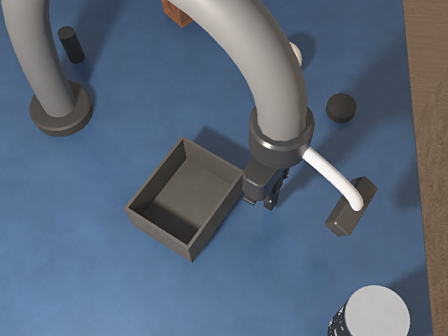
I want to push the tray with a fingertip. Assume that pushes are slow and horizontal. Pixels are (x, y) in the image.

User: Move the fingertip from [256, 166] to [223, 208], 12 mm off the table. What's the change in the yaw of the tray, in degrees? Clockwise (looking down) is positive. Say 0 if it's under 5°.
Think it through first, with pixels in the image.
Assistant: In the image, it goes mostly down.
The center of mass is at [187, 200].
The push's line passes right of the center of mass.
Pushing down, right of the center of mass, turns it clockwise.
Answer: 23
